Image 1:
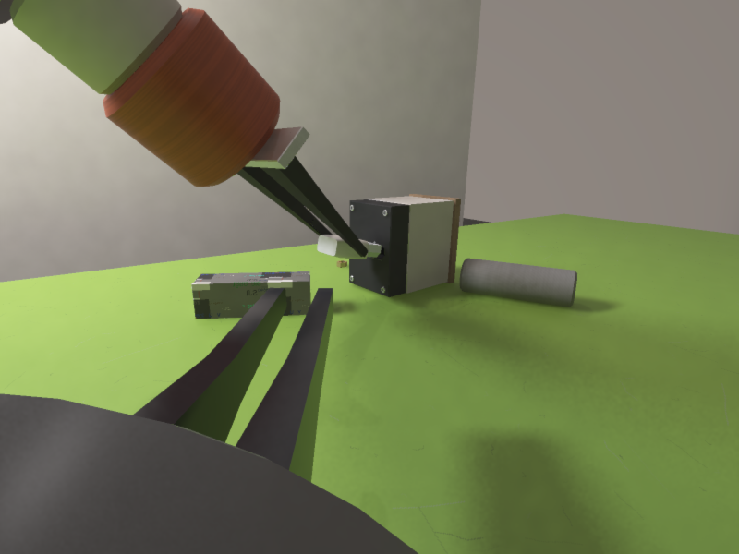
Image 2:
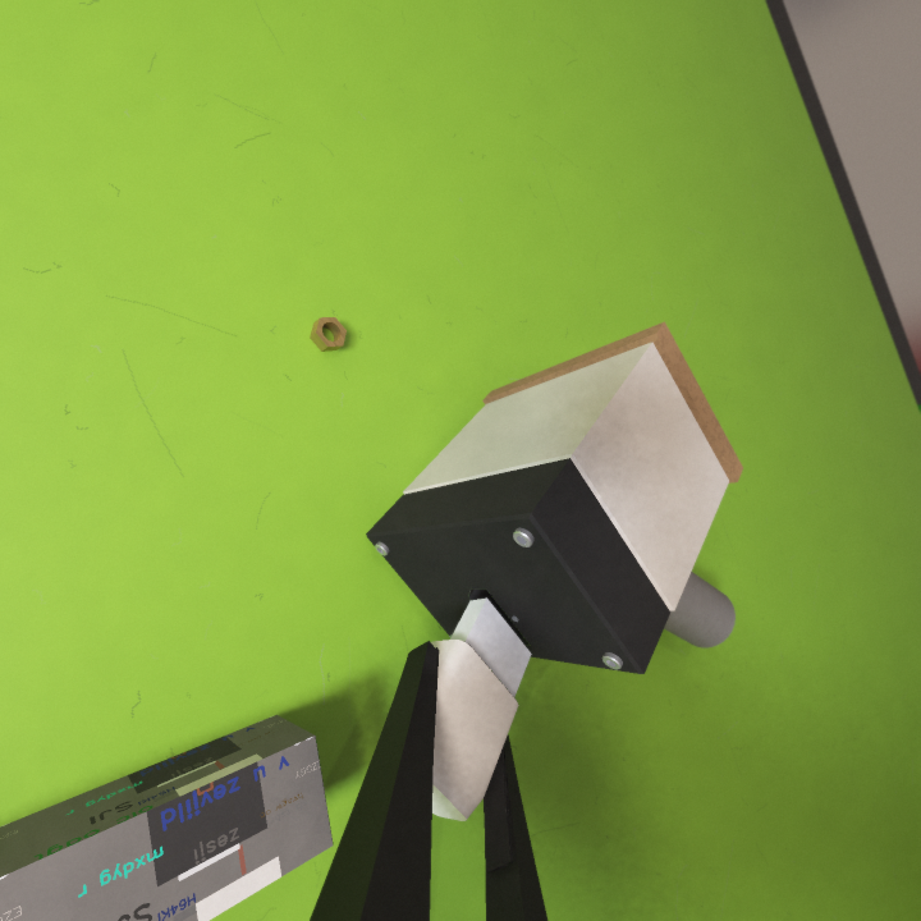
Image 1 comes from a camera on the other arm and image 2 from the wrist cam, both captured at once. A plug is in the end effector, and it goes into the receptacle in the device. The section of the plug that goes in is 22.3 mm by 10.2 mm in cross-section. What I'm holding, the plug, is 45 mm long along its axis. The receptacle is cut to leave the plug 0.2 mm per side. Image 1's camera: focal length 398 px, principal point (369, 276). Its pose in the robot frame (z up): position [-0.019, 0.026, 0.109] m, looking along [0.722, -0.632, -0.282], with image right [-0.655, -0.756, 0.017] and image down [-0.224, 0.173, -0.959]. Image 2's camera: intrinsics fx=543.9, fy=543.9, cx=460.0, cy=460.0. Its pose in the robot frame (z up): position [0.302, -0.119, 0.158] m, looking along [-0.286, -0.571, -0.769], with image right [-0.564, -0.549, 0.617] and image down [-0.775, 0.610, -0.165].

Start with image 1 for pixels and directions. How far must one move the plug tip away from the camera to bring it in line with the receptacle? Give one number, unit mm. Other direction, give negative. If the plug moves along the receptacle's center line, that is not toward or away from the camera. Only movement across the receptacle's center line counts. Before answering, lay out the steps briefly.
Image 1: tip at (371, 249), receptacle at (374, 252)
Image 2: tip at (496, 627), receptacle at (496, 616)
Let g be the gap along the axis, d the offset away from image 1's camera, and s the offset downward in image 1
s ≈ -2.9 mm
In image 1 it looks 2.4 mm out along the axis: 0.76 g + 0.65 d = 2.4
In image 2 it looks 1.6 mm across the axis (right is positive): -0.95 d - 0.32 s = 1.6
Solving: g = 3.8 mm, d = -0.7 mm
Answer: 0.7

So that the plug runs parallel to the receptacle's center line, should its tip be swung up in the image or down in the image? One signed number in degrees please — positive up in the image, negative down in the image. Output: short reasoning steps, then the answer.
Tip at (371, 249)
30 mm back along its center line: (342, 246)
If it were straight, that would be at (341, 254)
The difference has a component of 7.2 px up in the image
At about 1.32 px/mm, that's 7.2 / 1.32 = 5.5 mm
Its tail end leans asin(5.5 / 30) = 11° that way, so its tip points down in the image
Answer: 11

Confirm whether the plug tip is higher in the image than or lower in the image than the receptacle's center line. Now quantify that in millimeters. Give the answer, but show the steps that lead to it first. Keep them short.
Tip at (371, 249), receptacle at (374, 252)
Gap along the axis ≈ 3.7 mm
Pushed straight in, it lands at (374, 248)
Its miss has a component of 3.6 px up in the image
Scale that way ≈ 1.23 px/mm
Offset = 3.6 / 1.23 = 2.9 mm
Answer: 2.9 mm higher

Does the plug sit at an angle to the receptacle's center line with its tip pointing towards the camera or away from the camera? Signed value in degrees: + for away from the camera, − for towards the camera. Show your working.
Tip at (371, 249)
30 mm back along its center line: (342, 246)
If it were straight, that would be at (341, 254)
The difference has a component of 1.5 px towards the camera
At about 0.78 px/mm, that's 1.5 / 0.78 = 1.9 mm
Its tail end leans asin(1.9 / 30) = 4° that way, so its tip points away from the camera
Answer: 4
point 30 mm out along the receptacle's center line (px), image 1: (345, 257)
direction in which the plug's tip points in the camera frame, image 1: [0.73, 0.01, 0.68]
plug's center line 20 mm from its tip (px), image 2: (466, 690)
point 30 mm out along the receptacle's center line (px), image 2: (435, 707)
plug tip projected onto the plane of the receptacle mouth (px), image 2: (502, 616)
